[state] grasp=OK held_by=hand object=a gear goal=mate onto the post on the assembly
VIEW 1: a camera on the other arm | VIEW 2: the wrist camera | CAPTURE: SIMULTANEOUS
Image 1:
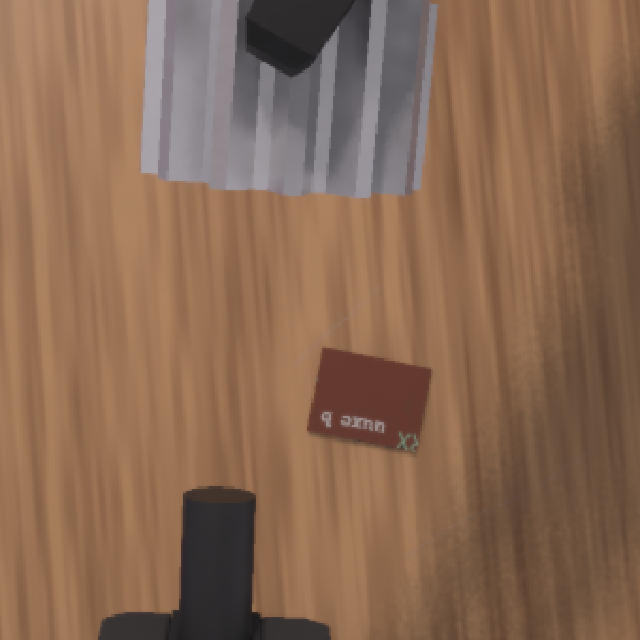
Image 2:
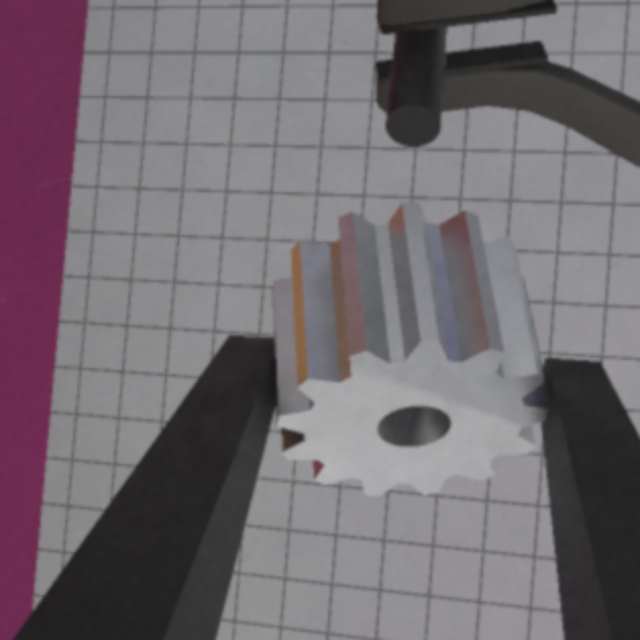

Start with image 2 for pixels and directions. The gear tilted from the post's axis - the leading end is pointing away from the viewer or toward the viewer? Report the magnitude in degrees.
away, 2.1 deg
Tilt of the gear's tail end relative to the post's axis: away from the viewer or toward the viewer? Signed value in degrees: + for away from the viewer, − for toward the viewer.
-2.1
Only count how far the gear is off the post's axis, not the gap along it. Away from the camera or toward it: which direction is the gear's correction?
Away from the camera.
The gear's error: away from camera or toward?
Toward the camera.
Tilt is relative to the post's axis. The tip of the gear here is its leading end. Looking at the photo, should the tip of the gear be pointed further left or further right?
It should be pointed further right.
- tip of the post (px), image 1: (219, 495)
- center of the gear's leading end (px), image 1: (279, 178)
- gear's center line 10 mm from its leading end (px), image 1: (286, 86)
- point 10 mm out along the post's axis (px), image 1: (222, 404)
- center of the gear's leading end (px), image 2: (397, 293)
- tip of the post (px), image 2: (412, 126)
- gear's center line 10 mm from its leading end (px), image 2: (405, 358)
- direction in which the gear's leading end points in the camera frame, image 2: [-0.05, -0.81, 0.59]
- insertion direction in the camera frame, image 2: [0.11, -0.83, 0.55]
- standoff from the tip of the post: 35.0 mm
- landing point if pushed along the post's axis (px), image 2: (414, 97)
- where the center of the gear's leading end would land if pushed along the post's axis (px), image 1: (268, 496)
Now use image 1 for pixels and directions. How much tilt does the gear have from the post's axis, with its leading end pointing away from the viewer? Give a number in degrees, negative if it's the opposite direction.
9.2
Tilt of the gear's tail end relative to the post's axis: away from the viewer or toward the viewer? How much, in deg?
toward, 9.2 deg
